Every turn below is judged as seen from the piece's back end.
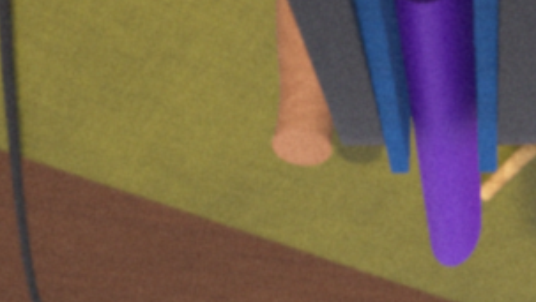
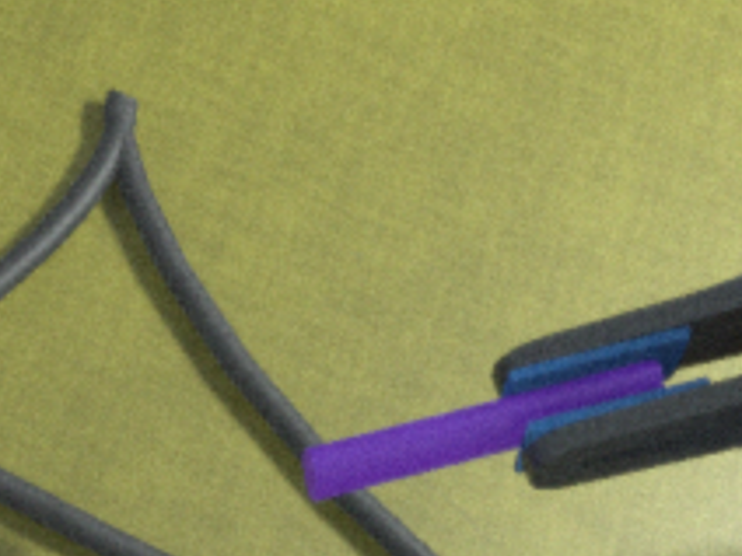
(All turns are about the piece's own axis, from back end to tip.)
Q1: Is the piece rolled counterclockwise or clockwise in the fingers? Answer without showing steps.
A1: Clockwise
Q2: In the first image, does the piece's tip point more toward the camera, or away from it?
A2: Away
